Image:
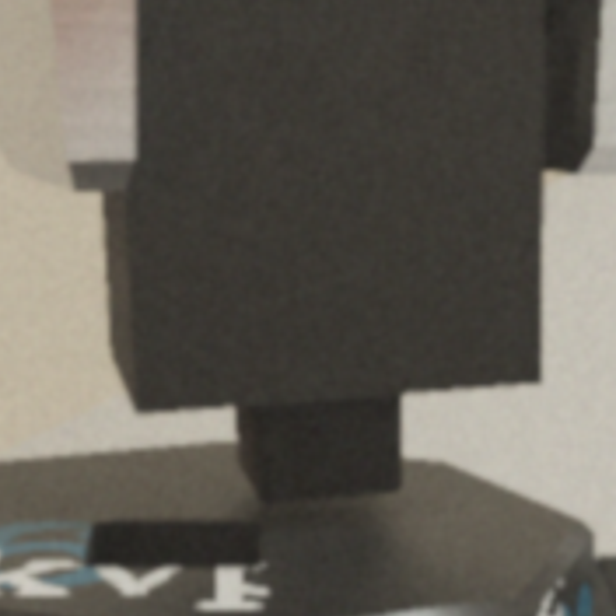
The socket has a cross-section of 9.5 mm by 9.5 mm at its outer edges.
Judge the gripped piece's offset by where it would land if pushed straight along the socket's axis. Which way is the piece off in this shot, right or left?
It's off to the right.
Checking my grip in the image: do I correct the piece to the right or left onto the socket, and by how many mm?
Left, 8.1 mm
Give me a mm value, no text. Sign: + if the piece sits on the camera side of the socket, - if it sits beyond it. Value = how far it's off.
-10.2
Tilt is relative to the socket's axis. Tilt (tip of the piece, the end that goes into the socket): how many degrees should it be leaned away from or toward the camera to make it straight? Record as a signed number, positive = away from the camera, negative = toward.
-3°
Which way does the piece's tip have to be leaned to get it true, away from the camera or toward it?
Toward
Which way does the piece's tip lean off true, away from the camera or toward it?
Away
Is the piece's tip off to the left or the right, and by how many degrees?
The right, 2°
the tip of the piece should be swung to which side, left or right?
left
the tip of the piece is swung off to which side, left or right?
right
